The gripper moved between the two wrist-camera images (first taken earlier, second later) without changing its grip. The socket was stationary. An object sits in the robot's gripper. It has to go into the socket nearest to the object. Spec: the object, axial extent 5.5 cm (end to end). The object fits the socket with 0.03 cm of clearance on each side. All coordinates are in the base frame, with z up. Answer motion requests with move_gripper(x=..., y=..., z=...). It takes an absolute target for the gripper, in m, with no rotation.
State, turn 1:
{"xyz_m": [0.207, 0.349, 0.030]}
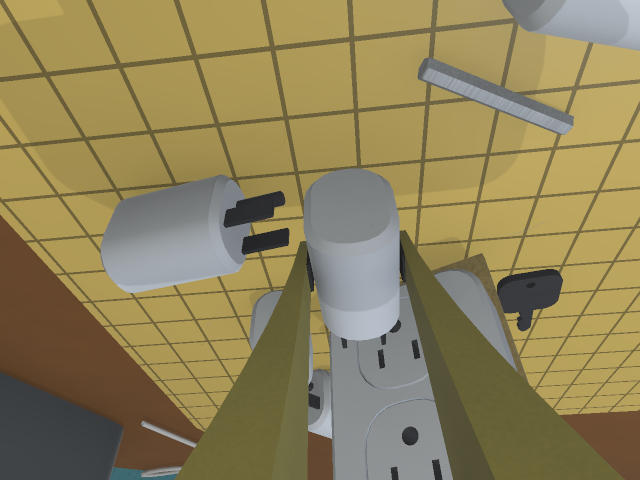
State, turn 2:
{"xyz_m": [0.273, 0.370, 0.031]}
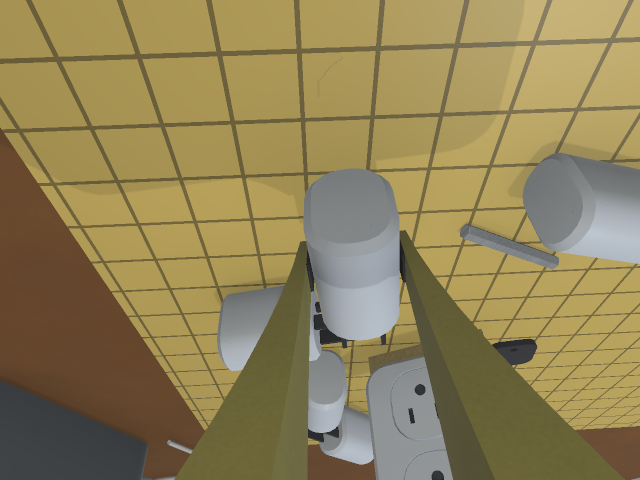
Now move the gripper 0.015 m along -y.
move_gripper(x=0.273, y=0.355, z=0.031)
